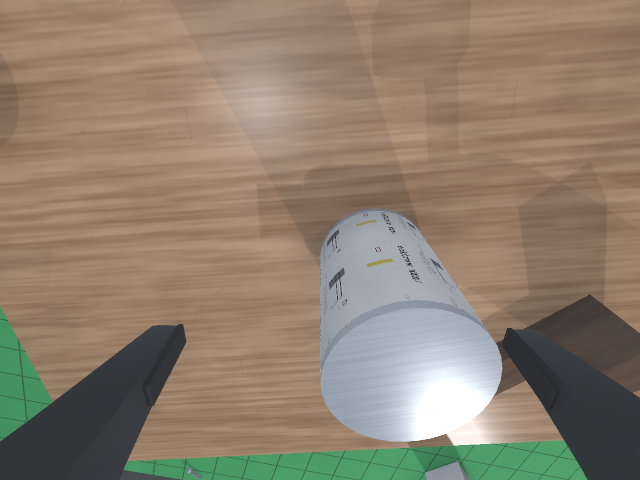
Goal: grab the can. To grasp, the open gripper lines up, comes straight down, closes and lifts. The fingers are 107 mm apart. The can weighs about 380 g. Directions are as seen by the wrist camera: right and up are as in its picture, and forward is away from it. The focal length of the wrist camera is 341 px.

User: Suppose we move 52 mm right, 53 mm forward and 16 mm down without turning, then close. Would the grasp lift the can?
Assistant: No
